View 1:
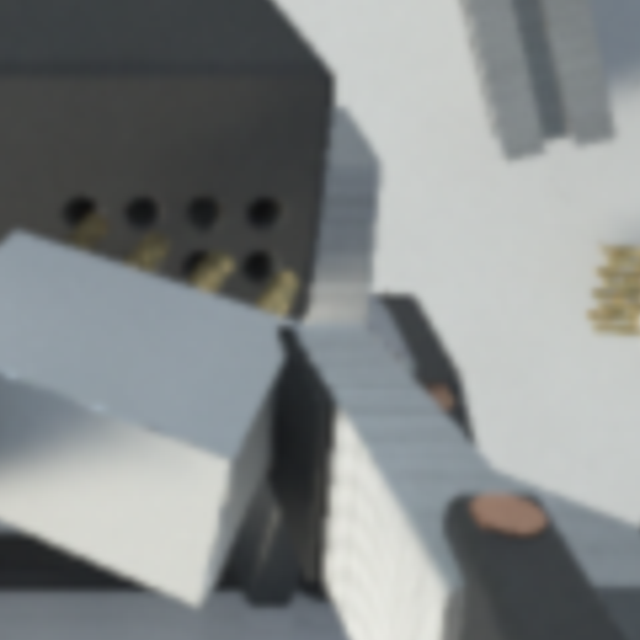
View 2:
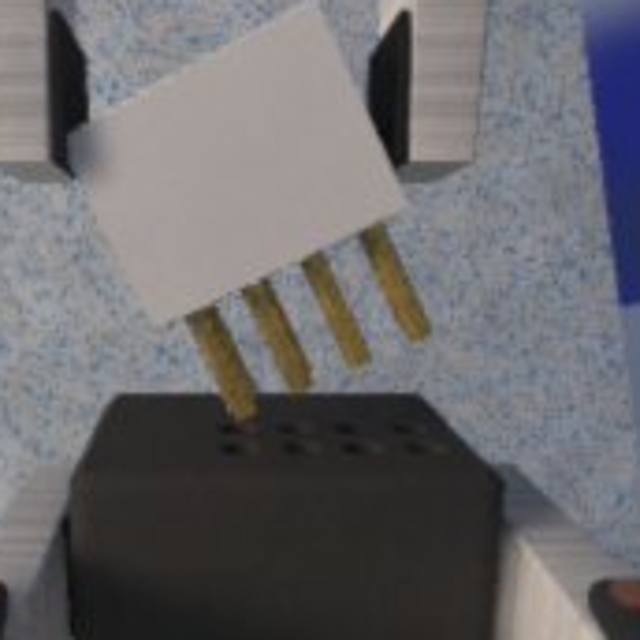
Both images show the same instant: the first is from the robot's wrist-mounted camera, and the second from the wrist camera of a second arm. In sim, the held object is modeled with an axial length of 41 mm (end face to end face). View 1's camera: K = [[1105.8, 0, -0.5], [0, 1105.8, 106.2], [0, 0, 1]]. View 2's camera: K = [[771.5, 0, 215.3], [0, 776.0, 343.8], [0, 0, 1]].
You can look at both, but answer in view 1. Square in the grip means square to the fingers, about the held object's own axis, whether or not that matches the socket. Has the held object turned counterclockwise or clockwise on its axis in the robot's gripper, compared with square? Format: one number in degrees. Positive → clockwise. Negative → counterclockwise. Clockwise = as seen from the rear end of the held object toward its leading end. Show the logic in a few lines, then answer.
Across its leading end, its midline runs from (85, 249) to (287, 314)
Square in the fingers, that would run from (84, 258) to (289, 305)
So it's rolled about 6° clockwise
=> 6
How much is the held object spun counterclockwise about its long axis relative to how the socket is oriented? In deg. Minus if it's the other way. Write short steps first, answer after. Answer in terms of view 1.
Across its leading end, its midline runs from (85, 249) to (287, 314)
Matched to the socket, that would run from (84, 257) to (289, 305)
So it's rolled about 5° clockwise
=> -5
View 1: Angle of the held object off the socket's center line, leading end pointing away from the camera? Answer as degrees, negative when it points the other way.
10
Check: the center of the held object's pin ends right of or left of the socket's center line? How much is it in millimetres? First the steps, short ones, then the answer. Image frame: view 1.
Leading end at (182, 280), socket at (172, 240)
Gap along the axis ≈ 9.7 mm
Pushed straight in, it lands at (172, 243)
Its miss has a component of 1.3 px left
Scale that way ≈ 7.61 px/mm
Offset = 1.3 / 7.61 = 0.2 mm
=> 0.2 mm left
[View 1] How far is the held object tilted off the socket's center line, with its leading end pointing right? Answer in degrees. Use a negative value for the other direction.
25
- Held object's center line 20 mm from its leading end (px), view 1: (125, 359)
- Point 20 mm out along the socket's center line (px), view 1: (196, 323)
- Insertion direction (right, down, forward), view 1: [0.01, -0.36, 0.93]
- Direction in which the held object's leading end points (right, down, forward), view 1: [0.45, -0.30, 0.84]
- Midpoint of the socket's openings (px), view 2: (327, 437)
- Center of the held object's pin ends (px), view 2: (329, 368)
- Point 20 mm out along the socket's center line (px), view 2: (332, 289)
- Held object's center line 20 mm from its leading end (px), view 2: (263, 229)
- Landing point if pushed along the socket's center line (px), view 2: (327, 439)
